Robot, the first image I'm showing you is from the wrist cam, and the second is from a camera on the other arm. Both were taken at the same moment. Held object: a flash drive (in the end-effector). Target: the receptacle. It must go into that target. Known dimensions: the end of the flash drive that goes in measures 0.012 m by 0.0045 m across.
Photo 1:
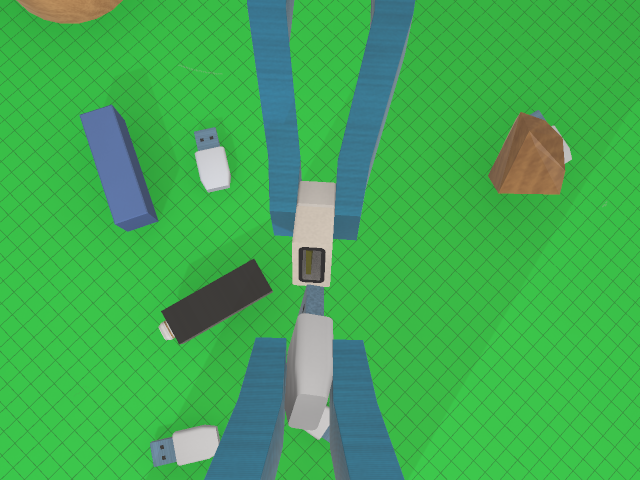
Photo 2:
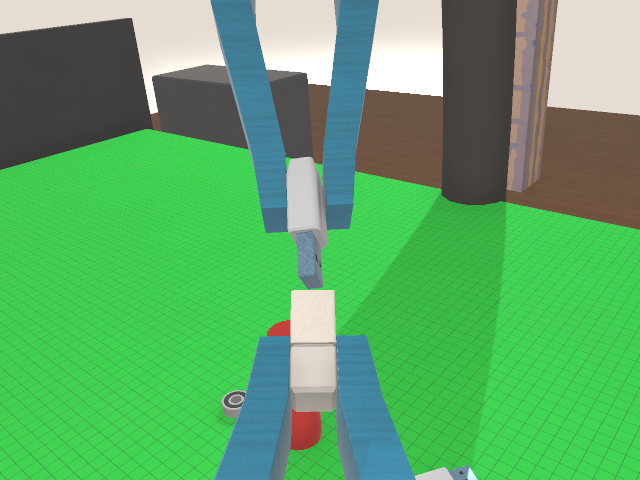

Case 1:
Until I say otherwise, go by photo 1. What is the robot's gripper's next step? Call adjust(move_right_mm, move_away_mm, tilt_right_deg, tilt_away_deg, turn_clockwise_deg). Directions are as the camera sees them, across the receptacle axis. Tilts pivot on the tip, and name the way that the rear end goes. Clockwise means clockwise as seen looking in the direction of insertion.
adjust(-0.6, -4.1, -2, 10, -11)
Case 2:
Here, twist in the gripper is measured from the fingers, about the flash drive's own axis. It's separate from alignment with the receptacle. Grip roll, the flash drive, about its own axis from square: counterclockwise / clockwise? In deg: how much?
clockwise, 10.8°
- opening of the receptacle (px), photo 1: [311, 265]
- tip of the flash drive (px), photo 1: [310, 301]
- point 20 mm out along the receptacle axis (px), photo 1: [306, 329]
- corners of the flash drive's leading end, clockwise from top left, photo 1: [306, 283], [324, 286], [314, 318], [297, 316]
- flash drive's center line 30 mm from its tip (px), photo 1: [307, 397]
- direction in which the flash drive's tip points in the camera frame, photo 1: [0.01, -0.62, 0.79]
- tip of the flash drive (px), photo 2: [311, 282]
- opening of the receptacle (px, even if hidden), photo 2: [312, 305]
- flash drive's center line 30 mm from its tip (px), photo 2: [305, 180]
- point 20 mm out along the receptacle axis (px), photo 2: [312, 237]
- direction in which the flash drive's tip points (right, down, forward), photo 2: [0.06, 0.93, -0.36]
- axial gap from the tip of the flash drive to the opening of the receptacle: 9 mm
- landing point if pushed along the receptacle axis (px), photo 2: [311, 312]
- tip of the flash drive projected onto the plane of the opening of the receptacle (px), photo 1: [312, 275]
